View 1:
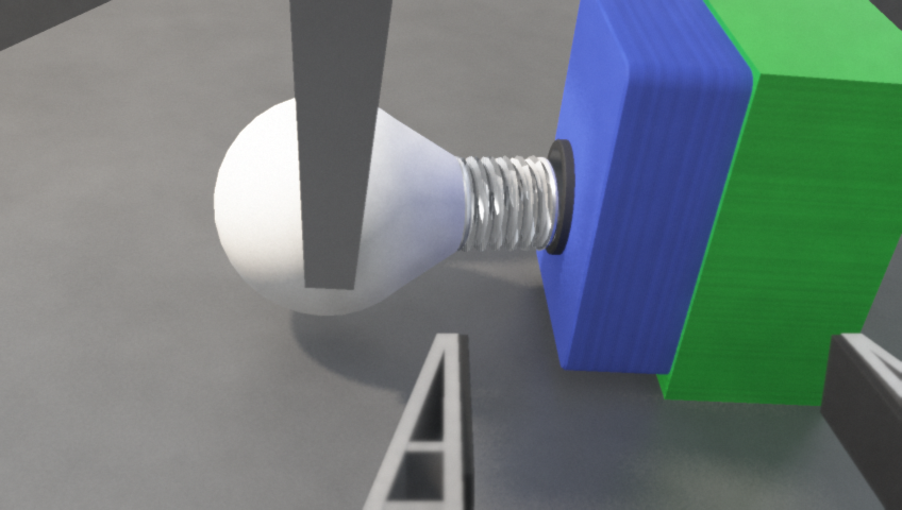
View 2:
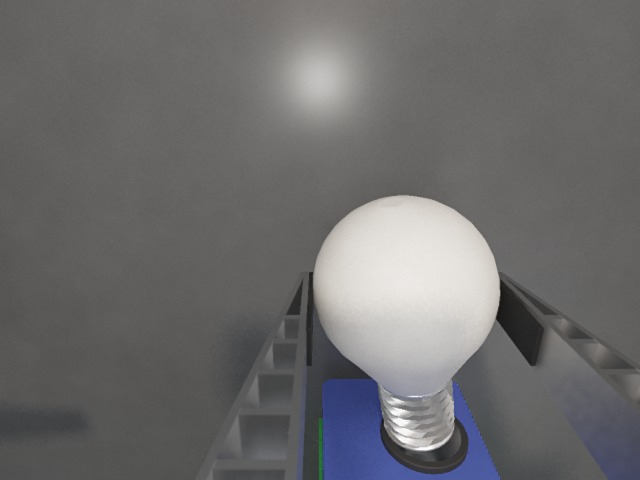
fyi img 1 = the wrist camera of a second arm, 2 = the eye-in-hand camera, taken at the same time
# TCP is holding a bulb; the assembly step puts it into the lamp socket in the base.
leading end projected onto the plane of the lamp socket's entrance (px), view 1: (552, 203)
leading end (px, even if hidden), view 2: (419, 423)
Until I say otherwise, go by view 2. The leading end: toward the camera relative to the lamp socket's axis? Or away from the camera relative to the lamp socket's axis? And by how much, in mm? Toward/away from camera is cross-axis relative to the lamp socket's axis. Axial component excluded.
away, 0.6 mm
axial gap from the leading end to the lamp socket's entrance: 2.3 mm
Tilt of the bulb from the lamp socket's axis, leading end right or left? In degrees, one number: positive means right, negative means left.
+9
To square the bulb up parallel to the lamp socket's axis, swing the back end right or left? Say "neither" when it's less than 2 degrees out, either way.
right
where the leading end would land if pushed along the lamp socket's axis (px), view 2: (418, 428)
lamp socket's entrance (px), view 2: (423, 430)
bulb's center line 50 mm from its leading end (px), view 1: (361, 205)
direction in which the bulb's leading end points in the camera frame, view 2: [0.18, 0.90, 0.39]
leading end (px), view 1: (543, 203)
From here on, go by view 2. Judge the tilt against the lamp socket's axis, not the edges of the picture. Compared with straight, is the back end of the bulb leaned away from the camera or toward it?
Toward the camera
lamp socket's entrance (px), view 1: (552, 196)
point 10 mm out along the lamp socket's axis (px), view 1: (515, 194)
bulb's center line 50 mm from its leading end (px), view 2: (405, 309)
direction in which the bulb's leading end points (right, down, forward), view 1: [0.96, -0.02, 0.26]
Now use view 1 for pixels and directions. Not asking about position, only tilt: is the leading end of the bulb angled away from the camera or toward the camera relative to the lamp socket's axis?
away
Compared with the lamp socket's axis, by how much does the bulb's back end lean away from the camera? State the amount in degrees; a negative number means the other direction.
-10
